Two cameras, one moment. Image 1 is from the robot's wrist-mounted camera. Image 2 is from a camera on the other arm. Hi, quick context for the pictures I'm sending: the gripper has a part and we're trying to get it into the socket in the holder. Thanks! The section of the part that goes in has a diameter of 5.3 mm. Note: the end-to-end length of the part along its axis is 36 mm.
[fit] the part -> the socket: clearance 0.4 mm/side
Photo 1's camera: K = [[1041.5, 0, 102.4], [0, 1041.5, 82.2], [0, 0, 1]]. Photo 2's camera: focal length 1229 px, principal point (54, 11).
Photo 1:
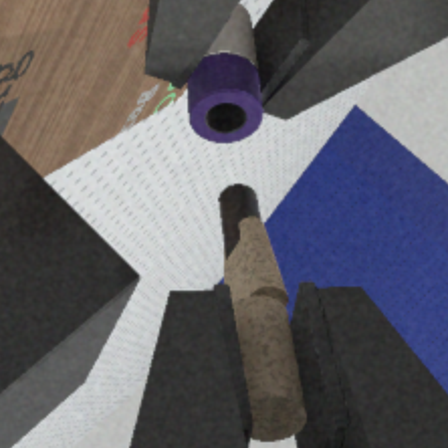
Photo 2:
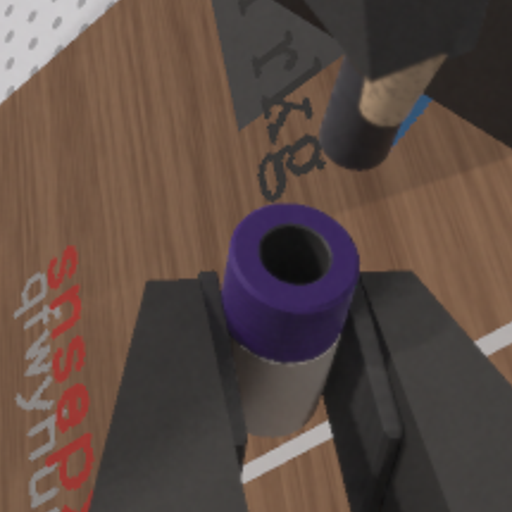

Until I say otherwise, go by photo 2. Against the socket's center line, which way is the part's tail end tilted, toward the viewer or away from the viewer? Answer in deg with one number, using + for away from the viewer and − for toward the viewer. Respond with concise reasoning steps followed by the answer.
Leading end at (353, 141)
10 mm back along its center line: (383, 63)
If it were straight, that would be at (377, 51)
The difference has a component of 9.4 px toward the viewer
At about 10.36 px/mm, that's 9.4 / 10.36 = 0.9 mm
Its tail end leans asin(0.9 / 10) = 5° that way, so its leading end points away from the viewer
Final answer: -5
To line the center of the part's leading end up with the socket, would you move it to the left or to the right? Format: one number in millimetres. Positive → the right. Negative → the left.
-2.3
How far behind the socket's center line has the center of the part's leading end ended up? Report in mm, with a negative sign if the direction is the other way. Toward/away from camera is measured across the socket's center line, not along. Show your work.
Photo 2: leading end at (353, 141), socket at (295, 253)
Photo 1: leading end at (237, 197), socket at (225, 118)
Let g be the gap along the axis, d the offset away from photo 2's camera, and s the offset to the right in photo 2
s ≈ 2.3 mm
In photo 2 it looks 9.2 mm out along the axis: 0.57 g + 0.82 d - 0.01 s = 9.2
In photo 1 it looks 0.7 mm across the axis (right is positive): -0.79 d - 0.61 s = 0.7
Solving: g = 20.0 mm, d = -2.7 mm
Final answer: -2.7
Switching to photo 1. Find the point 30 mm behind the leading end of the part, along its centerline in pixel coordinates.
(263, 372)
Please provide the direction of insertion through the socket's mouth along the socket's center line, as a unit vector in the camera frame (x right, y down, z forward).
[0.03, -0.65, 0.76]
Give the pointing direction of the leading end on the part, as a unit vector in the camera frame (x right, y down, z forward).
[0.01, -0.57, 0.82]
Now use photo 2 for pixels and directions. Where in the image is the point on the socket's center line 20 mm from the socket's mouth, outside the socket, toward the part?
(330, 107)
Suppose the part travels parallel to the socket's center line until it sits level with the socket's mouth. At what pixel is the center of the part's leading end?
(314, 285)
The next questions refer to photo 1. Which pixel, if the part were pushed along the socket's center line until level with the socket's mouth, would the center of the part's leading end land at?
(229, 101)
